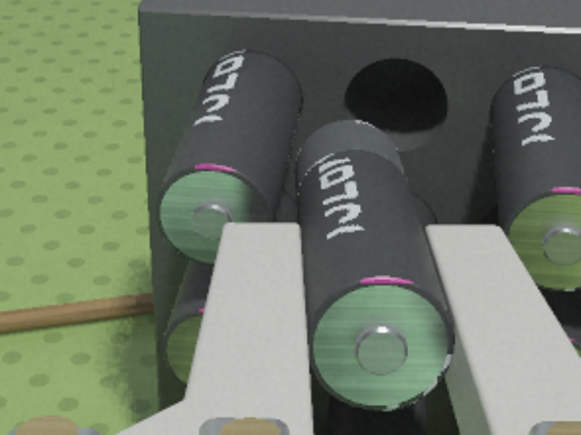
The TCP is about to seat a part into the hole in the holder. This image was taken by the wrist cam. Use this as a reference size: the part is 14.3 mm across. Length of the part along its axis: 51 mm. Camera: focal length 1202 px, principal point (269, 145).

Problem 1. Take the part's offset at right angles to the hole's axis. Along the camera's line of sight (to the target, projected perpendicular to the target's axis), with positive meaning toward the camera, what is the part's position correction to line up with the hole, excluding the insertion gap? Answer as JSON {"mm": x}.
{"mm": 4.3}
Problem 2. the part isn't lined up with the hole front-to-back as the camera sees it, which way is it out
back, away from the camera
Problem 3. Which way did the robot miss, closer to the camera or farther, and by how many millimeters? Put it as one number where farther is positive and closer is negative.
+4.3 mm
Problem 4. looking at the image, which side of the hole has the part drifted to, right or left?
left
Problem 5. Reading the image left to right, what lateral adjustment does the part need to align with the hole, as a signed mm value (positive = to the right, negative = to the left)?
+5.6 mm
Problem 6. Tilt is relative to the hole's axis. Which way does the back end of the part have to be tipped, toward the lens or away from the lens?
Away from the lens
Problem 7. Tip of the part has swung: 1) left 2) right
1
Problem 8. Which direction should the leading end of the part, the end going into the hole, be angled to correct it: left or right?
right
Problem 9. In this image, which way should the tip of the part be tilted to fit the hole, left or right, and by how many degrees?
Right, 7 degrees
